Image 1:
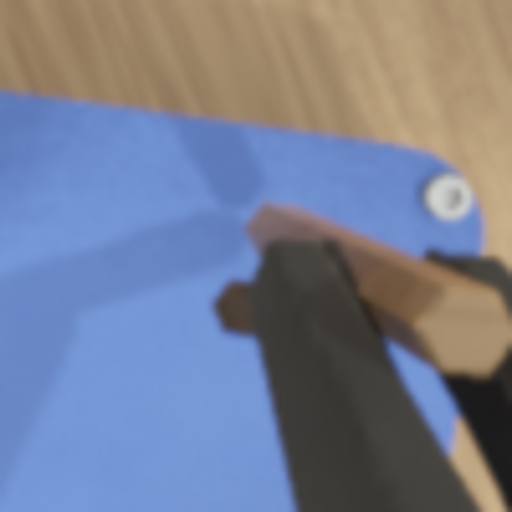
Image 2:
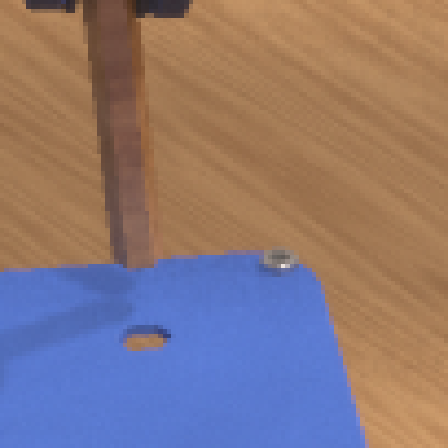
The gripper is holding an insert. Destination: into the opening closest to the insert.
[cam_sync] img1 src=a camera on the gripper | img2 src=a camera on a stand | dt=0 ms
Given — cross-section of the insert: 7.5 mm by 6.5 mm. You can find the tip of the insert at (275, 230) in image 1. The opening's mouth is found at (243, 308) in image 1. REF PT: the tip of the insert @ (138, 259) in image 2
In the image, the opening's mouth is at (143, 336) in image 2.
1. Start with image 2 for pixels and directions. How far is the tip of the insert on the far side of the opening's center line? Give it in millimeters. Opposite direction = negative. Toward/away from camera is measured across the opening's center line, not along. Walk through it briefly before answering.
Image 2: tip at (138, 259), opening at (143, 336)
Image 1: tip at (275, 230), opening at (243, 308)
Let g be the gap along the axis, d the offset away from image 2's camera, and s the offset to the right in image 2
s ≈ 0.1 mm
In image 2 it looks 11.2 mm out along the axis: 0.86 g + 0.51 d = 11.2
In image 1 it looks -9.8 mm across the axis (down is positive): -0.94 d - 0.35 s = -9.8
Solving: g = 6.9 mm, d = 10.4 mm
=> 10.4
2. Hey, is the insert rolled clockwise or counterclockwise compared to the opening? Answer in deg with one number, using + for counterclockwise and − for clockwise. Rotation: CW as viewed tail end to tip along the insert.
3
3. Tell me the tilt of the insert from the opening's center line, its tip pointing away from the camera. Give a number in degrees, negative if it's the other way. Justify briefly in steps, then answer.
If it were straight, the insert would be seen about 61° from end-on
It's seen about 59° from end-on
Its tail end leans 61 - 59 = 2° closer to the camera, so its tip points farther from the camera
=> 2
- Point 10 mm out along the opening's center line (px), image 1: (263, 321)
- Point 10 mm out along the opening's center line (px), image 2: (139, 276)
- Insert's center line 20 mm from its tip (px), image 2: (124, 136)
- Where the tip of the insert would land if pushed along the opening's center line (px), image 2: (141, 300)
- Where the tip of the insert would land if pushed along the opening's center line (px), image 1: (261, 225)
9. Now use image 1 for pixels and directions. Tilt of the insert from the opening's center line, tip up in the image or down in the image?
Up
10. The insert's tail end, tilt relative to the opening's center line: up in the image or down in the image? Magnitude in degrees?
2 deg down
